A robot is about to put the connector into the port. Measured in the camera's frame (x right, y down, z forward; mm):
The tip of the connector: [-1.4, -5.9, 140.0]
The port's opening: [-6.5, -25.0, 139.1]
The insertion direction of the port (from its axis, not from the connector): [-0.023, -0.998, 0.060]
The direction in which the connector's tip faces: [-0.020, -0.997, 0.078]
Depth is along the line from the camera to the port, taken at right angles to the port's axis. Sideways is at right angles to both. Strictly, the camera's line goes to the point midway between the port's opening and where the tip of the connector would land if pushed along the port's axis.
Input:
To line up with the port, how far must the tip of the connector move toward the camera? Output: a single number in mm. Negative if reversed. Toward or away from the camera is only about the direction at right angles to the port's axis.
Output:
1.9
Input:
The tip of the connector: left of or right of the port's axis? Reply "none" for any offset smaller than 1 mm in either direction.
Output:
right
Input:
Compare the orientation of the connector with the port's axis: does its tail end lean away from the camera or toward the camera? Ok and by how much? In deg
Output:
1 degree toward
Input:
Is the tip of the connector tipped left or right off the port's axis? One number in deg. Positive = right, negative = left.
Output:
0
